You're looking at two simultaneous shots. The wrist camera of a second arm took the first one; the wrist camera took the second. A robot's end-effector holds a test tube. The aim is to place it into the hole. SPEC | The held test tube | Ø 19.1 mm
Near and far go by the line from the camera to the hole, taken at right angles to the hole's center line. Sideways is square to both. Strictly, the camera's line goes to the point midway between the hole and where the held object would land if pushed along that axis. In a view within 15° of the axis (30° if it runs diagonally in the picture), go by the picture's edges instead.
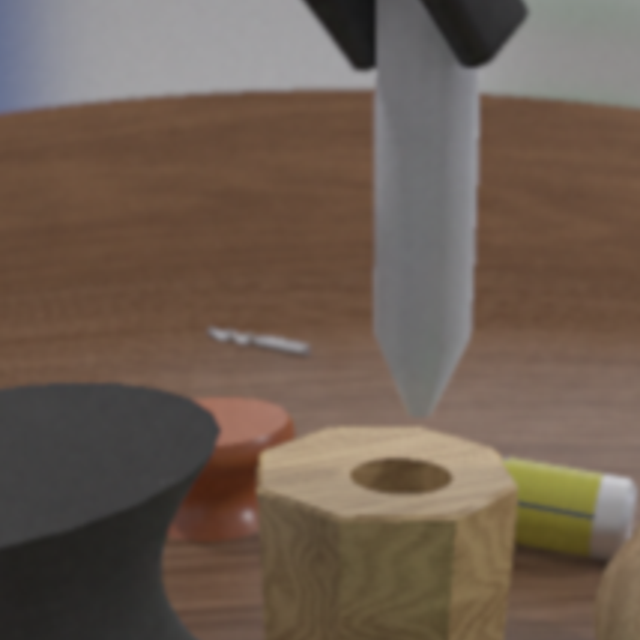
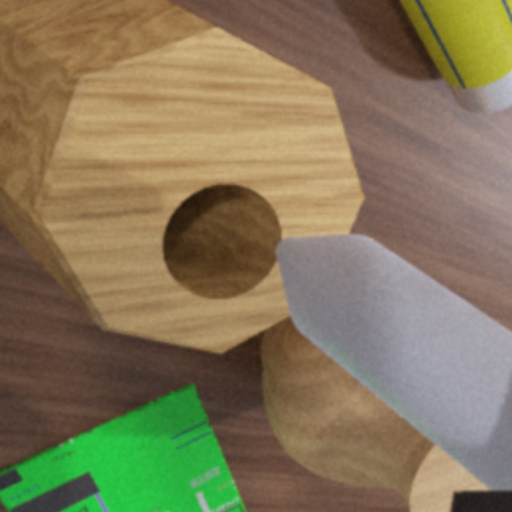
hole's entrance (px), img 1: (401, 475)
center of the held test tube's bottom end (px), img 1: (419, 413)
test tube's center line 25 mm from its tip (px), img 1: (423, 294)
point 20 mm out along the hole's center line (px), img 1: (403, 382)
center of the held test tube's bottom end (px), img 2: (289, 250)
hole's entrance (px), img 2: (224, 243)
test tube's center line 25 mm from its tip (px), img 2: (370, 310)
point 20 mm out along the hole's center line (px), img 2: (282, 289)
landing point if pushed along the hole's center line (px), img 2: (255, 224)
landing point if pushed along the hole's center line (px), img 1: (417, 466)
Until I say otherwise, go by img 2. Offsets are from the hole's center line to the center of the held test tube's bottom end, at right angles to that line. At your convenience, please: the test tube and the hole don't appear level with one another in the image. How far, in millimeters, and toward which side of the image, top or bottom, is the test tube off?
Toward the top, 6 mm
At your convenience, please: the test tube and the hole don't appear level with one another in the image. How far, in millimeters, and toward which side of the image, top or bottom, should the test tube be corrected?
Toward the bottom, 6 mm
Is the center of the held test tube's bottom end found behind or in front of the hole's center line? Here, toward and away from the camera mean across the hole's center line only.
behind
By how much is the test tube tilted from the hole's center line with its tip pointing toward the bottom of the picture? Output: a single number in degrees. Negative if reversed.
0
